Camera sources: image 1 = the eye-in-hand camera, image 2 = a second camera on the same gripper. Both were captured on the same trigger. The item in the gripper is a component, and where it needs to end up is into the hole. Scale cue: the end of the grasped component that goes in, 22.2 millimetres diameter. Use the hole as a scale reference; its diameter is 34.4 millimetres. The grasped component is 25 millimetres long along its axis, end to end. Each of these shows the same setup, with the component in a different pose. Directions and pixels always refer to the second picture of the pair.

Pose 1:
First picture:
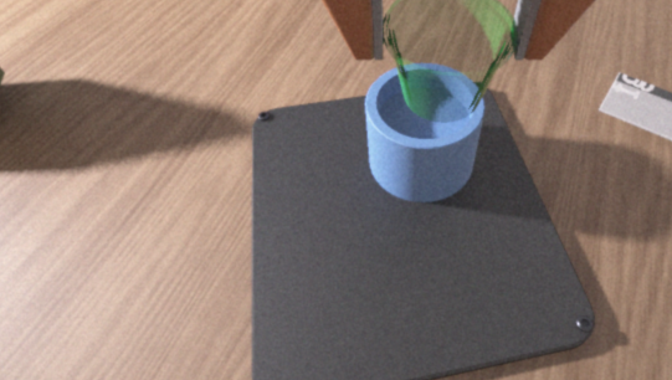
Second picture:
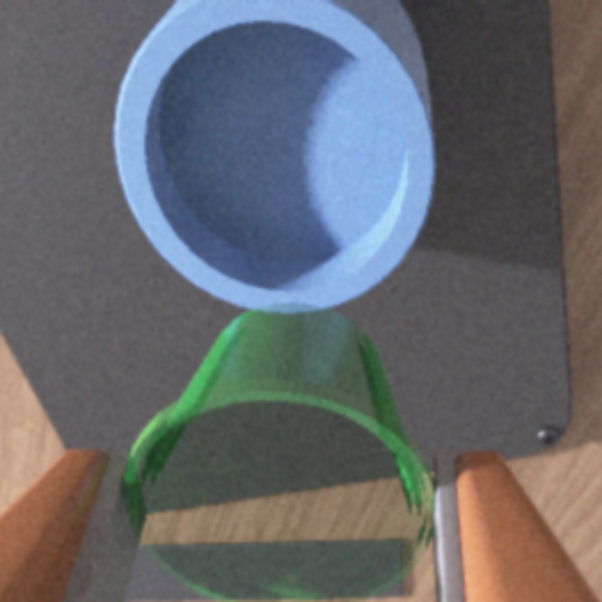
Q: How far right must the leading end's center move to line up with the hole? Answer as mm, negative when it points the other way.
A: -7.6
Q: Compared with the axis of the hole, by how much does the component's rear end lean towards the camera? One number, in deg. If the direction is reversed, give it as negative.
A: -4
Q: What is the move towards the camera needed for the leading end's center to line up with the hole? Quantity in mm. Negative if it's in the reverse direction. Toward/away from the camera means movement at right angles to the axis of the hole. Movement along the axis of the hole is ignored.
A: 16.7
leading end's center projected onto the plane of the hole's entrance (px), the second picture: [309, 297]

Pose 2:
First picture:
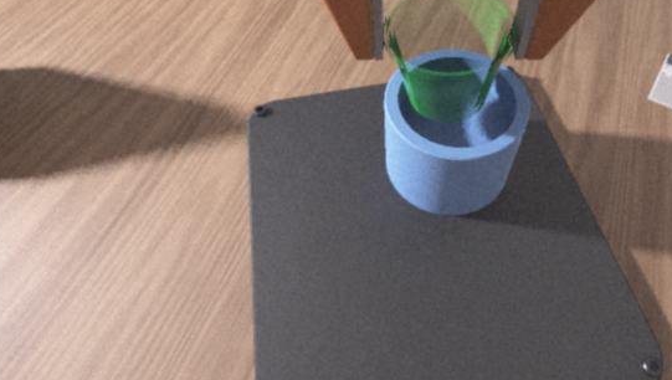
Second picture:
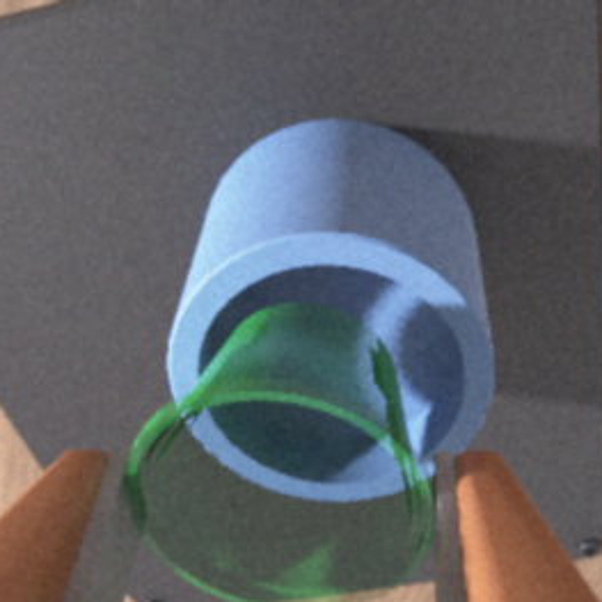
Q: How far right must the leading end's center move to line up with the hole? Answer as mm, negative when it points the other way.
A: 2.8
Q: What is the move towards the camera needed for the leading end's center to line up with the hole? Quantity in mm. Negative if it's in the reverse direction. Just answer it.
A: -1.4
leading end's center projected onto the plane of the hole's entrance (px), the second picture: [310, 375]
